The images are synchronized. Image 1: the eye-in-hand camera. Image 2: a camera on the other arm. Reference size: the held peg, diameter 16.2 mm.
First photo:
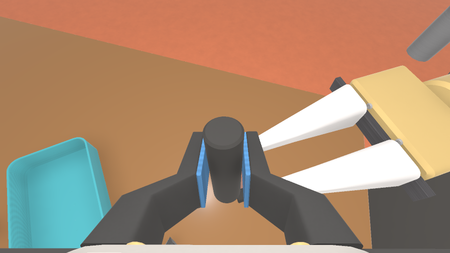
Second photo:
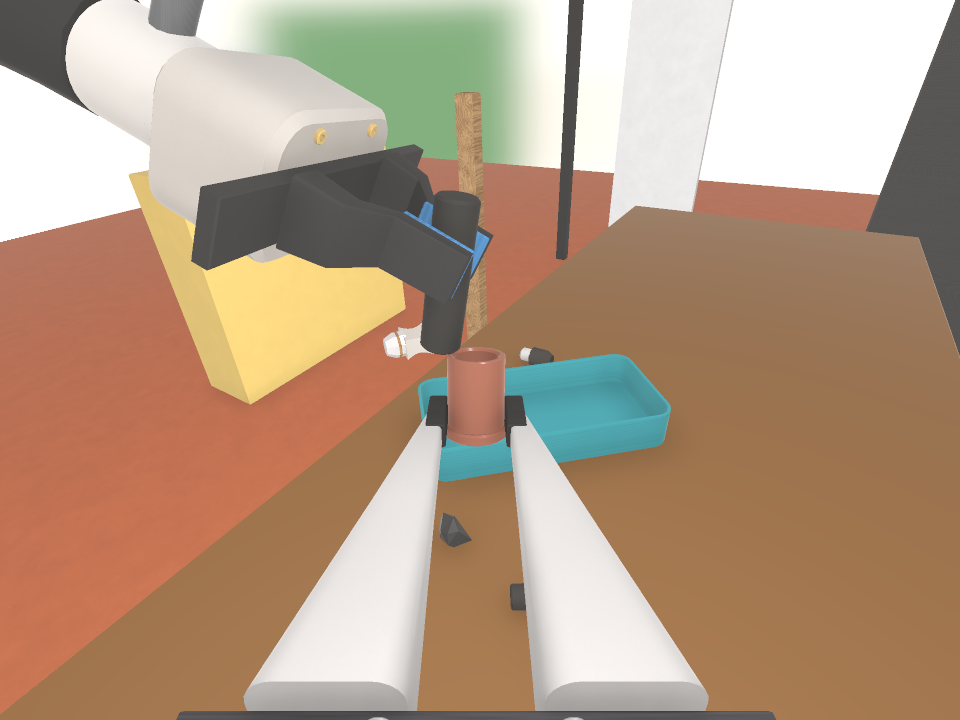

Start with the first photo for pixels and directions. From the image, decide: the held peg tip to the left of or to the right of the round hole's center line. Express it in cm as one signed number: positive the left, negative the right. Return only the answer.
0.05
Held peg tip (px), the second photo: (440, 345)
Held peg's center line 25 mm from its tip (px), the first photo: (225, 171)
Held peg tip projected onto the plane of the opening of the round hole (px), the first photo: (227, 191)
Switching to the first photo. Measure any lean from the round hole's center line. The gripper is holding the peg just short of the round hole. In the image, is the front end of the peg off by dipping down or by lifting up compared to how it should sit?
down
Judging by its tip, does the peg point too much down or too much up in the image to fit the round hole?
down
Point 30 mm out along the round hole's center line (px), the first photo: (216, 150)
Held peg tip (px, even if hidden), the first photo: (226, 190)
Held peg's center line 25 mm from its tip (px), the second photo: (447, 288)
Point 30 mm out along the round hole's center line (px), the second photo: (476, 277)
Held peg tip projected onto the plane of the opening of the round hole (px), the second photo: (440, 350)
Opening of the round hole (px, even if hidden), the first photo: (228, 166)
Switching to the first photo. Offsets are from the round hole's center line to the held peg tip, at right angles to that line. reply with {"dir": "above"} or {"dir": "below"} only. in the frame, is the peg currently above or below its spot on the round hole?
{"dir": "below"}
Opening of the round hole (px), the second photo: (476, 354)
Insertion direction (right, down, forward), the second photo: [0.00, 0.96, 0.28]
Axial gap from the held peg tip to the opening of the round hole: 0.21 cm
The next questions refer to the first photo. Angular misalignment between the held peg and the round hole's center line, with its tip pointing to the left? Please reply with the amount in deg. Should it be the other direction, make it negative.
11
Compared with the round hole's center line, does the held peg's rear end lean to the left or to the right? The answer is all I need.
Right
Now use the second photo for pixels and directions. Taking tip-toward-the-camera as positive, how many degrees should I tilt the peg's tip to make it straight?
14 degrees
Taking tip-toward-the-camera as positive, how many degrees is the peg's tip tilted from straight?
-14 degrees
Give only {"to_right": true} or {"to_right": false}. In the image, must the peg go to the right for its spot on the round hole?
{"to_right": true}
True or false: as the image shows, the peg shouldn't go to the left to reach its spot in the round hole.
True
